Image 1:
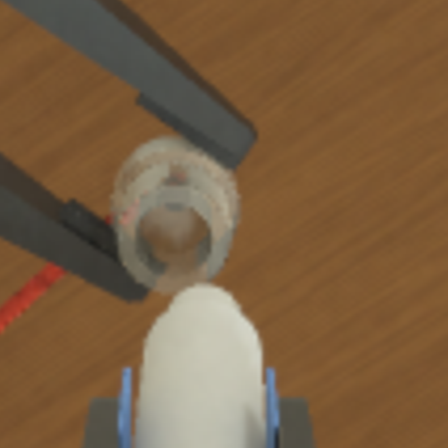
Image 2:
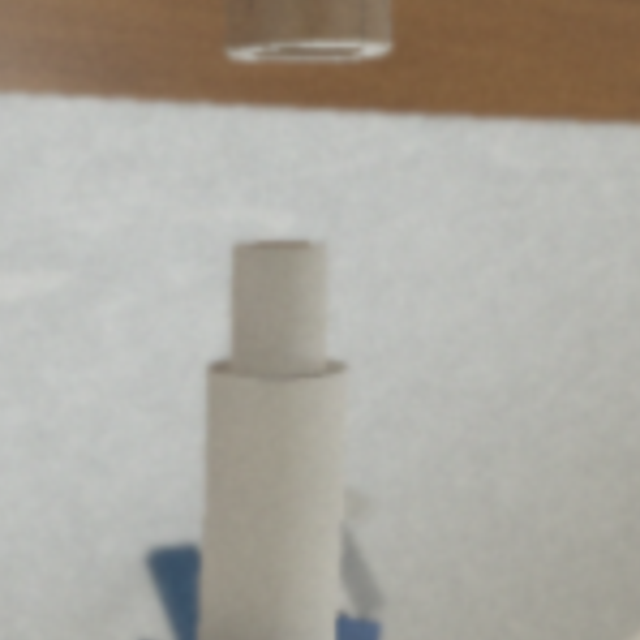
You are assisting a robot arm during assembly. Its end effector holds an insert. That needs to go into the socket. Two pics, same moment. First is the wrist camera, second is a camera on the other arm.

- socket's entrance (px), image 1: (173, 240)
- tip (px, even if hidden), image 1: (203, 320)
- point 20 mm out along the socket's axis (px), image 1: (171, 286)
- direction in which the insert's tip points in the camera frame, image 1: [0.01, -0.22, 0.98]
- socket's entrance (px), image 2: (308, 52)
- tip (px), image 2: (280, 243)
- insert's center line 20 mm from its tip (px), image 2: (276, 437)
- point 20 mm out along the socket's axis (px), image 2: (312, 262)
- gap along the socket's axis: 19 mm
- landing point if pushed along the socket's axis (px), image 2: (277, 59)
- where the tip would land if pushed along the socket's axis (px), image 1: (203, 275)
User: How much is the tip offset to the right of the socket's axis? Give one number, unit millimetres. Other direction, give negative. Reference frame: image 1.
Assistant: 4
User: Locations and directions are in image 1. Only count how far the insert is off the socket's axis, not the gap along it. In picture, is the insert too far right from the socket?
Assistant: Yes
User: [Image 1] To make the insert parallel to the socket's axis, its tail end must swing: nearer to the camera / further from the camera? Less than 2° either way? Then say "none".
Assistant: none
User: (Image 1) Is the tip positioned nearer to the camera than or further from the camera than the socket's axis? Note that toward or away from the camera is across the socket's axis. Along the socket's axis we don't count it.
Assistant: further
